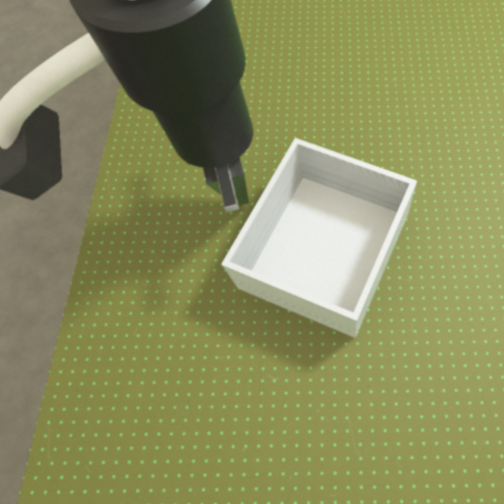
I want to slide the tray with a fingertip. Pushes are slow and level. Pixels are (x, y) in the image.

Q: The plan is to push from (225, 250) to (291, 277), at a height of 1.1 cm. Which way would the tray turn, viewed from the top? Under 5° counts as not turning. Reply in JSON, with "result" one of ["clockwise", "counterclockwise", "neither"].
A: {"result": "counterclockwise"}
